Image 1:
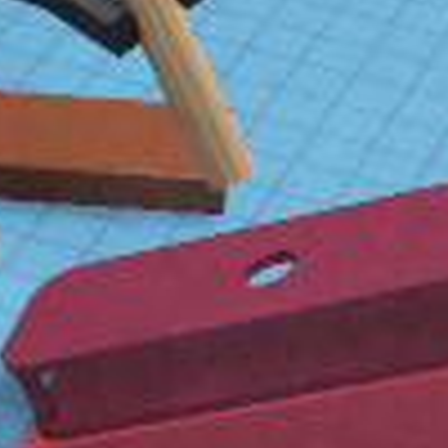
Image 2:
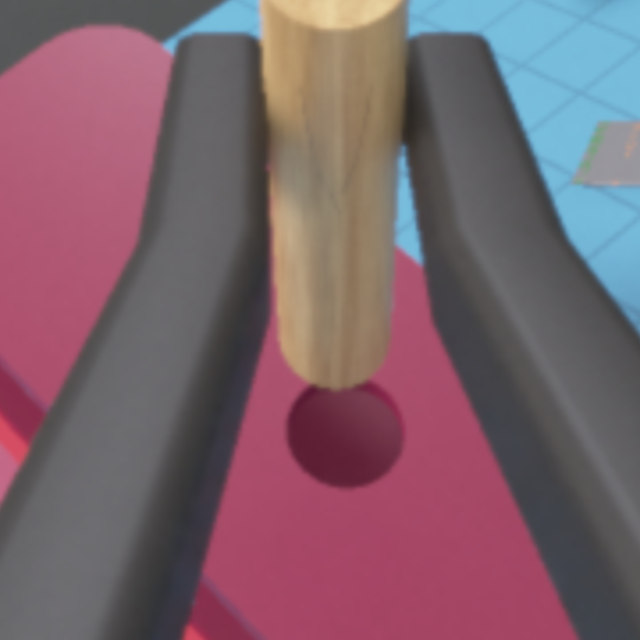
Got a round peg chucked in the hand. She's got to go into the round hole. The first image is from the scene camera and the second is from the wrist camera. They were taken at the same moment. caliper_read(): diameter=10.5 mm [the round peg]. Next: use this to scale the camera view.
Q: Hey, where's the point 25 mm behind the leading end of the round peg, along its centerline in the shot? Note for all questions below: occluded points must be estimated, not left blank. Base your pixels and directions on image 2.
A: (334,211)
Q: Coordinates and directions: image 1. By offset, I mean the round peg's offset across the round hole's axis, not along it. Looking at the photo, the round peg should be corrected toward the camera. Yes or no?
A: Yes
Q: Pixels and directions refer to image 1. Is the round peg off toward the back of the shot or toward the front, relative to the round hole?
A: Toward the back
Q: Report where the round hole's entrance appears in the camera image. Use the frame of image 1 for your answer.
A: (267,268)
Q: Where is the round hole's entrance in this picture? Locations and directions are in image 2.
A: (345,430)
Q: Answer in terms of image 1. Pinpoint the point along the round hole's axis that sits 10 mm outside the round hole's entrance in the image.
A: (250,229)
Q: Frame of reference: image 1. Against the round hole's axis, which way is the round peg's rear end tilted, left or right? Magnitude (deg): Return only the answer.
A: 1° left
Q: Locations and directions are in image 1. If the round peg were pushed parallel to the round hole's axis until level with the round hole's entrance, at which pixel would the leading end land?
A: (269,264)
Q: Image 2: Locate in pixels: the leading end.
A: (334,334)
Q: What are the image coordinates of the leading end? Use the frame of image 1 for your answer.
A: (231,176)
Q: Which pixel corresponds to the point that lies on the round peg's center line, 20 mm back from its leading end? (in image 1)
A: (191,93)
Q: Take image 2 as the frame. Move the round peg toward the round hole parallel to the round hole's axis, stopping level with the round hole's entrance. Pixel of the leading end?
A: (334,441)
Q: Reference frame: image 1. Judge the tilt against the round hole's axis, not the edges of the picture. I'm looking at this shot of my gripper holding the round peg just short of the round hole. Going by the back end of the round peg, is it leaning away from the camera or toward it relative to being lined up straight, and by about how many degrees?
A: Away from the camera, 5°
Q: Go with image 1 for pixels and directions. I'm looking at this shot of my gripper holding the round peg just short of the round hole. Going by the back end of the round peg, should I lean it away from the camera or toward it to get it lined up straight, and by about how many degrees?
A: Toward the camera, 5°
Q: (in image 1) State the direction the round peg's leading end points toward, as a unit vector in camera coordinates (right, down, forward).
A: [0.44, 0.80, 0.40]
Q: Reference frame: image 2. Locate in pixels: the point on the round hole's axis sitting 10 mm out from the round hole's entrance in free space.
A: (345,383)
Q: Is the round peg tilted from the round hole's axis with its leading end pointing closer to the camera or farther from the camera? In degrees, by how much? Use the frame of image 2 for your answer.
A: 5° farther
